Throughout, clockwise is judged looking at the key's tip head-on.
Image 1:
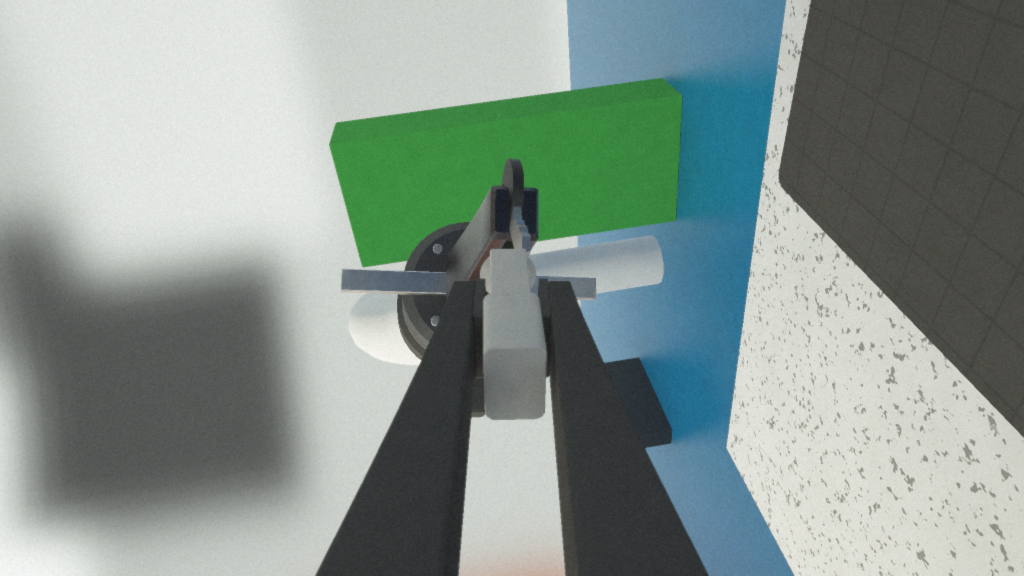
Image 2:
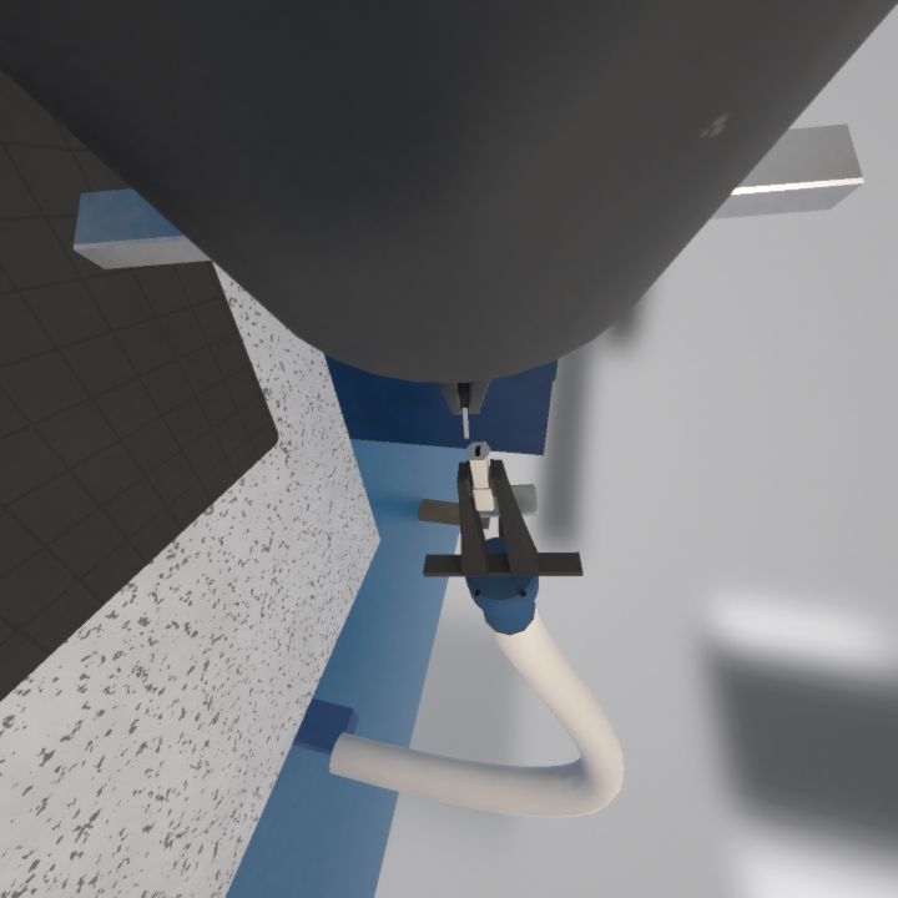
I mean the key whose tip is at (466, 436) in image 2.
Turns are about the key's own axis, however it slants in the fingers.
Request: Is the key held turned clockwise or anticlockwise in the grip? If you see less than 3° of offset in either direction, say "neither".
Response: neither
